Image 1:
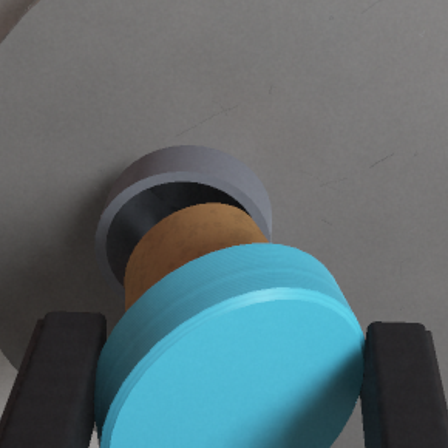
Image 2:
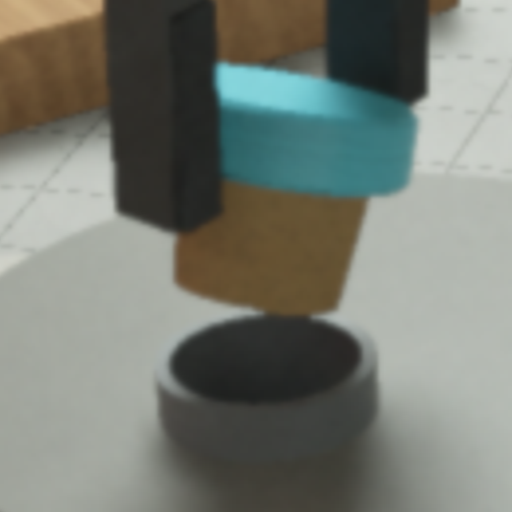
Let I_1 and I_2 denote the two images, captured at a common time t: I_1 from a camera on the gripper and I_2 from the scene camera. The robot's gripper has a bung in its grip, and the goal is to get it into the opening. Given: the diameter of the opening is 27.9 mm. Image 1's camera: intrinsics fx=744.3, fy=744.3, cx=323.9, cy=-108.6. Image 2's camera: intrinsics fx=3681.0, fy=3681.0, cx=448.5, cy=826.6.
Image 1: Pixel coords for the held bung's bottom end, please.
[195, 264]
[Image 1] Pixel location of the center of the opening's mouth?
[183, 247]
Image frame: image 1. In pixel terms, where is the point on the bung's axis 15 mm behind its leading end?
[218, 332]
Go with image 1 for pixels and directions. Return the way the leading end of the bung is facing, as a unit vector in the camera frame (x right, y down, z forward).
[-0.39, -0.26, 0.88]
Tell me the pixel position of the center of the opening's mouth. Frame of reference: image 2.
[265, 357]
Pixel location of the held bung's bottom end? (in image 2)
[256, 294]
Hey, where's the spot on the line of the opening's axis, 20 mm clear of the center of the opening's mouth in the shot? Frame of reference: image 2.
[255, 230]
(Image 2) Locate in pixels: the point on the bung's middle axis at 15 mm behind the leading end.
[272, 190]
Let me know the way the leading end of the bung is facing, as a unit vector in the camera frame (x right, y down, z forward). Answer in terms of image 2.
[-0.17, 0.93, 0.32]
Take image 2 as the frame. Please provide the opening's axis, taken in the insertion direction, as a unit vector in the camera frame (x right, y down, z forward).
[0.04, 0.82, 0.57]
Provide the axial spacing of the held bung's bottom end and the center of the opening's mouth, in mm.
7.8
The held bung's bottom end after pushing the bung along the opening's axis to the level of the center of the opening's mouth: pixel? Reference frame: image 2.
[260, 343]
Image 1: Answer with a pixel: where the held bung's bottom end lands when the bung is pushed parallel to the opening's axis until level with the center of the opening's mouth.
[200, 232]
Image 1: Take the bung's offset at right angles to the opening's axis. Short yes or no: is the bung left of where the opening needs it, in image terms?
No
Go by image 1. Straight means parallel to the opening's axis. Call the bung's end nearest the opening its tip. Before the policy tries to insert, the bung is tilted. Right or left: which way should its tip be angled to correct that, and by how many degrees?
Right, 20 degrees
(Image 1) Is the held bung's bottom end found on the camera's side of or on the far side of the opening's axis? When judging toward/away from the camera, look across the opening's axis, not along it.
camera's side
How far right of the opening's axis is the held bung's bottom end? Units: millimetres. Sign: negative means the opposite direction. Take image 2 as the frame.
-0.5
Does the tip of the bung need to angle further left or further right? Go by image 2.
Further right
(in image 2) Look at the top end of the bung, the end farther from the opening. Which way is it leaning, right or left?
Right
